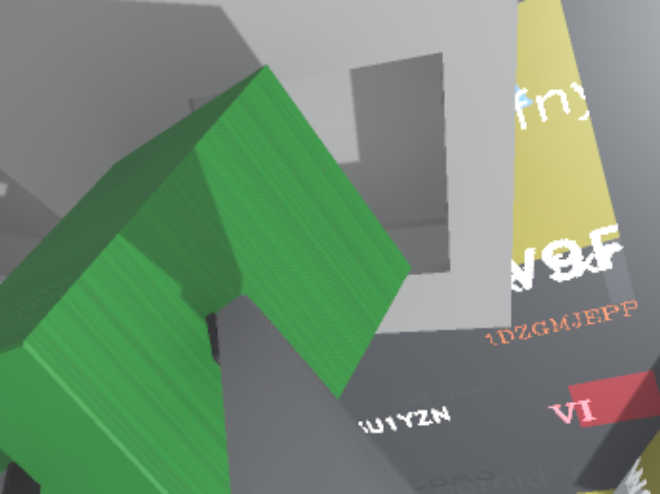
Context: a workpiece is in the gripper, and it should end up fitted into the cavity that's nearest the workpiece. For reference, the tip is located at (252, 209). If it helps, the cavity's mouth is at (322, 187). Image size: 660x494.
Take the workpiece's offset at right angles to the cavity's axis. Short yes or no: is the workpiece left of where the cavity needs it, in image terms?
Yes

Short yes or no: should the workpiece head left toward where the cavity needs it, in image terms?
No

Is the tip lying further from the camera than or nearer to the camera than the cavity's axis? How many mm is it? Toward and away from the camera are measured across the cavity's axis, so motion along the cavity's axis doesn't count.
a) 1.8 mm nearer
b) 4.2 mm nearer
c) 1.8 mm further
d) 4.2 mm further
c

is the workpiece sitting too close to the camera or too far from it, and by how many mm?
too far from the camera, 1.8 mm

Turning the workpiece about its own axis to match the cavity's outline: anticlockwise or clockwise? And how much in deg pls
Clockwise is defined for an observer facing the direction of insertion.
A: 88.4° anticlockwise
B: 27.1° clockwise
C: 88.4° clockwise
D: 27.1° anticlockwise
B

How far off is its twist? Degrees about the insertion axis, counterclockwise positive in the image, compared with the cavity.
+27.1

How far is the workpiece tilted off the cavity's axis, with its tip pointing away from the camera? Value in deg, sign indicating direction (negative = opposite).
-12.1

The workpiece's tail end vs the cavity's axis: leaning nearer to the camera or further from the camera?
further
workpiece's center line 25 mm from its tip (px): (202, 275)
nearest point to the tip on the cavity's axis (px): (317, 214)
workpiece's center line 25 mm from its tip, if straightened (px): (236, 267)
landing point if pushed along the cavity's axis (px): (259, 183)
